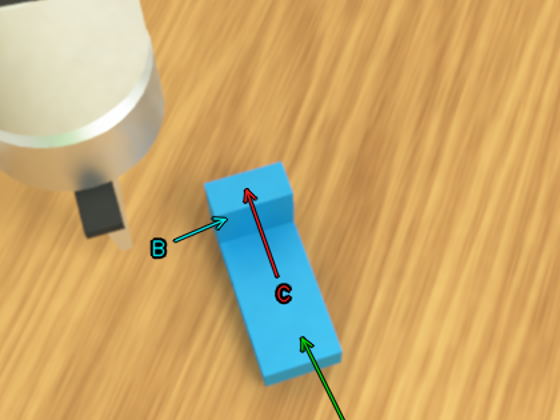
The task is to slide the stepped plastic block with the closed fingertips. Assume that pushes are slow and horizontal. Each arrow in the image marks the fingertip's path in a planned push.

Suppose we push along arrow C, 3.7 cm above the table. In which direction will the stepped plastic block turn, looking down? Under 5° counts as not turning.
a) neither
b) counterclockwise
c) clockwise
a
